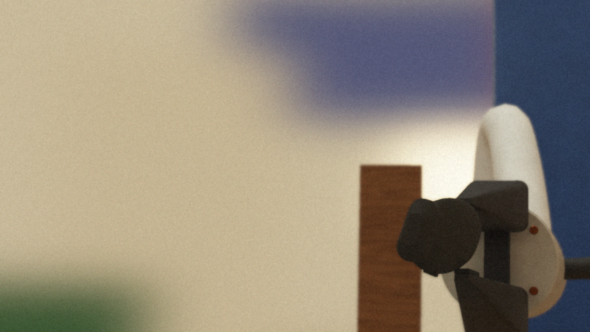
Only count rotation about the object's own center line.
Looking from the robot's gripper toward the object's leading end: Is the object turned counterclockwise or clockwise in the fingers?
Counterclockwise
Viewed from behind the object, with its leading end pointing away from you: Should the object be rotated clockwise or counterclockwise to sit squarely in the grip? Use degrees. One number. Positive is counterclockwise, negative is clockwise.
-20
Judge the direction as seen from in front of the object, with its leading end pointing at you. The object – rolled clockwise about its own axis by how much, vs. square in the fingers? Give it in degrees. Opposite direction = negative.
20
